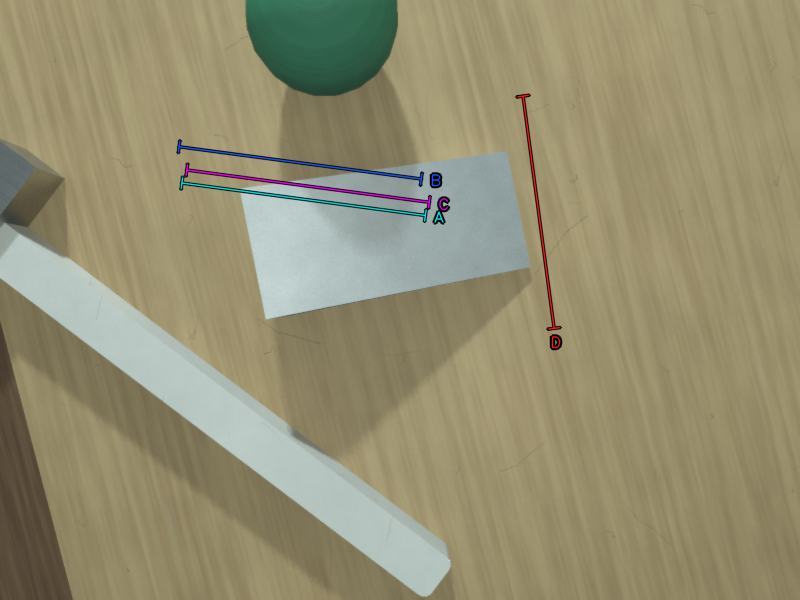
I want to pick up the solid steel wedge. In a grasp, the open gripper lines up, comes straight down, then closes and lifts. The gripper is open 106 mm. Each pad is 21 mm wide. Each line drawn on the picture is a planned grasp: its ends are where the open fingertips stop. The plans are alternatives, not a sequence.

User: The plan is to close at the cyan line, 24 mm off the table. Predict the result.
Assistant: It slips out of the fingers as they lift.

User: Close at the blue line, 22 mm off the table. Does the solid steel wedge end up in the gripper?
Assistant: No
